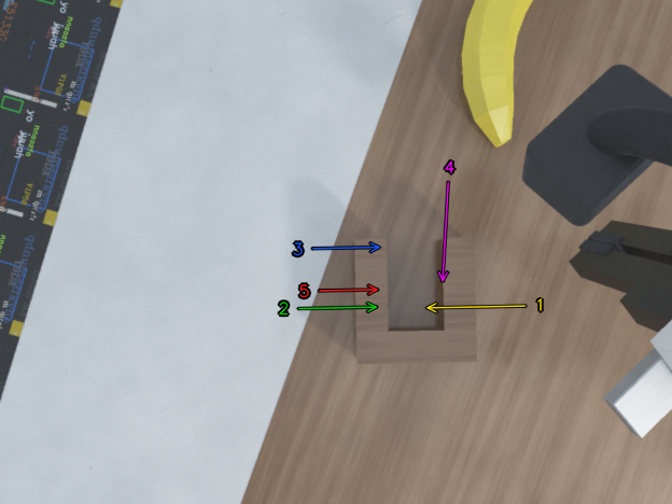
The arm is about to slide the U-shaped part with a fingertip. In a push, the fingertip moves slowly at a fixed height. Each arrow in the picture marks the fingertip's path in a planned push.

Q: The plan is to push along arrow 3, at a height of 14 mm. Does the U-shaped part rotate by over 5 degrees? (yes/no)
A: yes

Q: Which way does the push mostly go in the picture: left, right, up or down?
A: right
